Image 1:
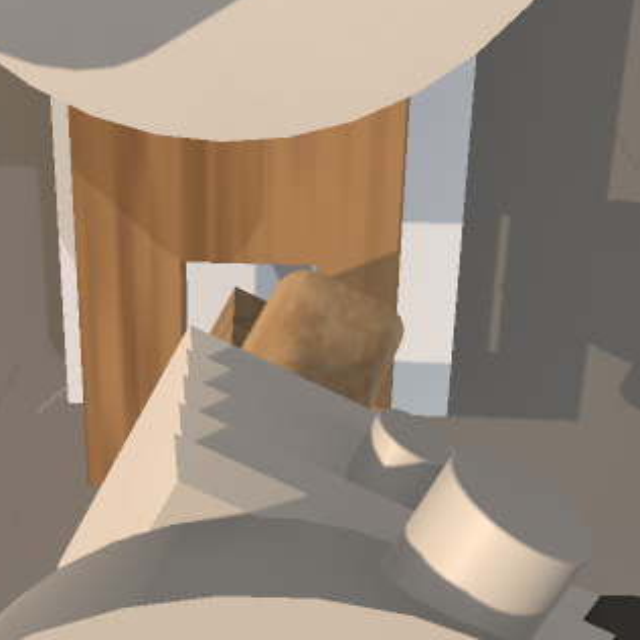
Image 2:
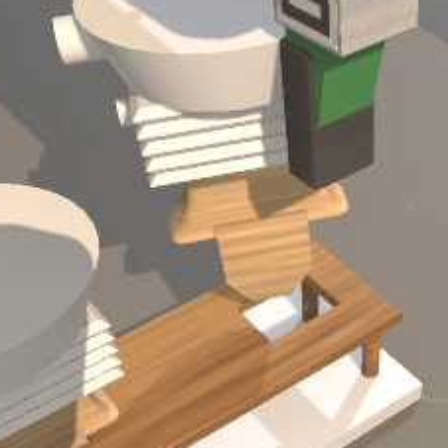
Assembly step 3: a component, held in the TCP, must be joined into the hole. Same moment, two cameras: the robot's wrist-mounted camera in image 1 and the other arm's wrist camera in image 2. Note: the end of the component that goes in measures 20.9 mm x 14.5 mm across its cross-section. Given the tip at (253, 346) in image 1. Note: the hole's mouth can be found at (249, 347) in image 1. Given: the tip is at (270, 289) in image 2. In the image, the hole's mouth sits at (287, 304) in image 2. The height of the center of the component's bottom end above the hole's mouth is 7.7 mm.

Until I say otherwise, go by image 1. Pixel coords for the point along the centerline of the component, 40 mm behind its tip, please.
(246, 575)
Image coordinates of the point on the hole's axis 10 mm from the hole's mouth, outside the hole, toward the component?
(246, 392)
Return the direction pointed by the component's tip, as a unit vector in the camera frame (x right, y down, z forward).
[0.04, -0.31, 0.95]
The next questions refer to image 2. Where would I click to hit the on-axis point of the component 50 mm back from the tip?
(241, 109)
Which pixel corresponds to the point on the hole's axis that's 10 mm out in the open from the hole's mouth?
(286, 275)
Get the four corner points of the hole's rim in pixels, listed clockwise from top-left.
(235, 306), (303, 271), (339, 302), (271, 340)
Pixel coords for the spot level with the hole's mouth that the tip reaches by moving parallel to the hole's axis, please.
(271, 311)
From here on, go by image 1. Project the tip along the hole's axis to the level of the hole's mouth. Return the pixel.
(255, 313)
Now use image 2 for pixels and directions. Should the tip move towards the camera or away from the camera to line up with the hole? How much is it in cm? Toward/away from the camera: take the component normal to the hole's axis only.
away, 0.21 cm
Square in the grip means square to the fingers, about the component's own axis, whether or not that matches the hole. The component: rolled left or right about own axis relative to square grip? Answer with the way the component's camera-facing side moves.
left
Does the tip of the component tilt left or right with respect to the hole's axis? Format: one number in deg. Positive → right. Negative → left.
3
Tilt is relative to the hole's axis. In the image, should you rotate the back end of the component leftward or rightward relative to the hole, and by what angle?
Rightward, 3°
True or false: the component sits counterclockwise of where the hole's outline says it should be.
False.
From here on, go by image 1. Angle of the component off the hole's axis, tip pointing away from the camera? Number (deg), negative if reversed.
3
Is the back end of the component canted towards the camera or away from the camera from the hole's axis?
towards
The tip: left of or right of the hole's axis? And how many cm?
right, 0.04 cm
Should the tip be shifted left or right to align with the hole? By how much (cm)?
left, 0.04 cm
